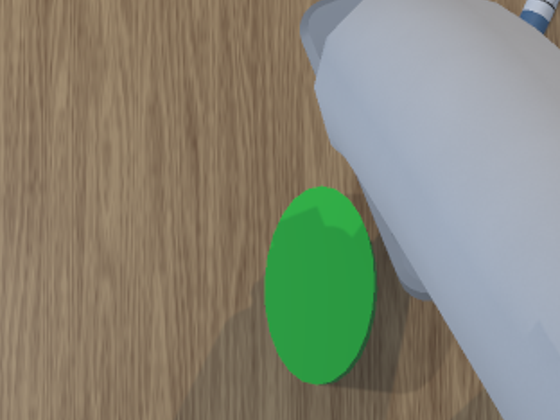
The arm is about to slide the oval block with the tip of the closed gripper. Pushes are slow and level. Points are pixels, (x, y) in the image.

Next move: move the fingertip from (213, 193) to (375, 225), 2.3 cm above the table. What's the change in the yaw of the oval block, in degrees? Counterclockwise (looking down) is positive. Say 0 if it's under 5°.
-44
